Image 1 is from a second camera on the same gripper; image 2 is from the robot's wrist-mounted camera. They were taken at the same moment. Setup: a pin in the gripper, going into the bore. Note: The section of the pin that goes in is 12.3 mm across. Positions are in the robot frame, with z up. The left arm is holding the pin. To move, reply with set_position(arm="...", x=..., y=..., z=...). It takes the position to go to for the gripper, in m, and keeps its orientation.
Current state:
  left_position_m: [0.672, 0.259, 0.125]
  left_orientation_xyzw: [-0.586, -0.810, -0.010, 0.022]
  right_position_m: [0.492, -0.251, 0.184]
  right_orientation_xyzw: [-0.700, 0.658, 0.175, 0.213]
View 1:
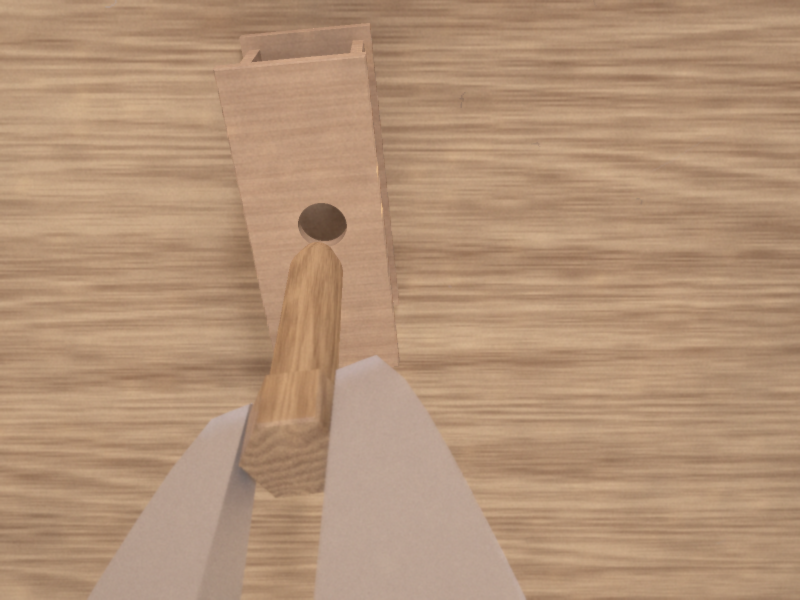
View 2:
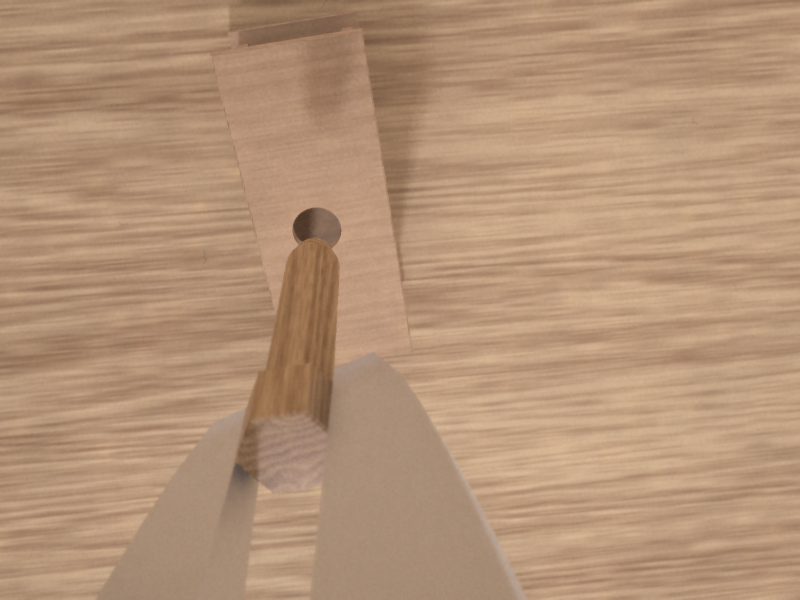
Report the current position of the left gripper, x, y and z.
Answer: [0.672, 0.259, 0.125]
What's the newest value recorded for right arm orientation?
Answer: [-0.700, 0.658, 0.175, 0.213]
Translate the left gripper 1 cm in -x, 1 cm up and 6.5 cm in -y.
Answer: set_position(arm="left", x=0.662, y=0.194, z=0.135)
